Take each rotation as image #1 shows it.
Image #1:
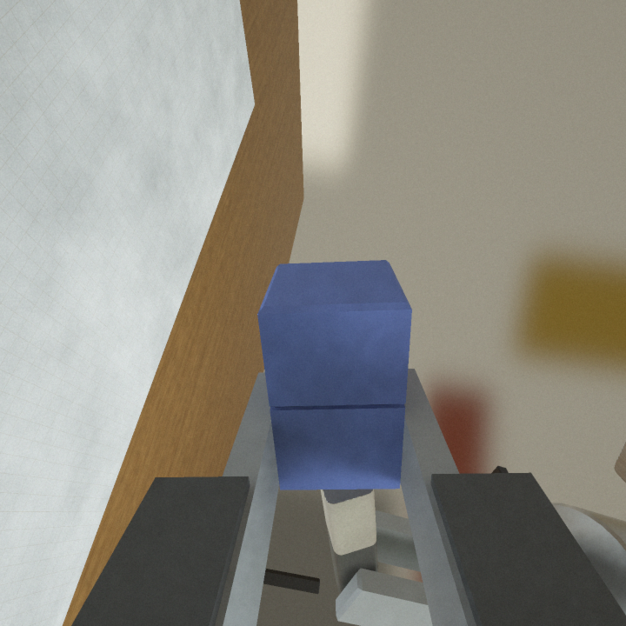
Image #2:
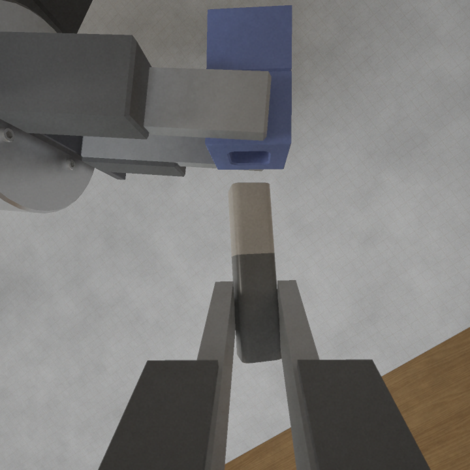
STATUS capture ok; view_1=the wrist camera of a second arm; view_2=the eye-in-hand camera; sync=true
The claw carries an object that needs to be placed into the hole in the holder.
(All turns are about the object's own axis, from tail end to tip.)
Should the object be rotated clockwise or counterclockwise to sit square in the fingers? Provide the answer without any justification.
Clockwise
